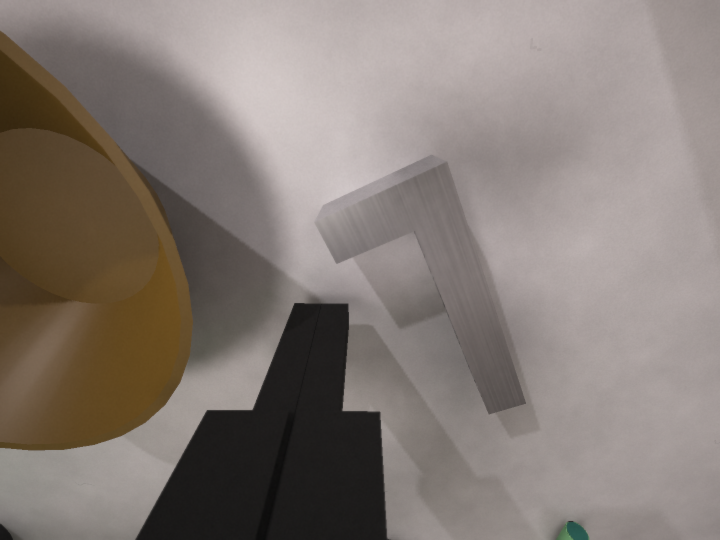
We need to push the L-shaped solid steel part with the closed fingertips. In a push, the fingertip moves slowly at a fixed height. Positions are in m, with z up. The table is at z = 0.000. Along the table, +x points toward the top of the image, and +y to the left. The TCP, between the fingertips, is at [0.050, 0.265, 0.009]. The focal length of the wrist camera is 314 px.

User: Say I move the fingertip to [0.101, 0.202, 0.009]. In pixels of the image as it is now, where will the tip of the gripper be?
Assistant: [482, 196]

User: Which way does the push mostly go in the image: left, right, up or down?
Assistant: right

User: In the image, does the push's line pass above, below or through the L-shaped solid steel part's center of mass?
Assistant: Above it

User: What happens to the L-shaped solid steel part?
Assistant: It slides, and turns clockwise by about 30° (seen from above).
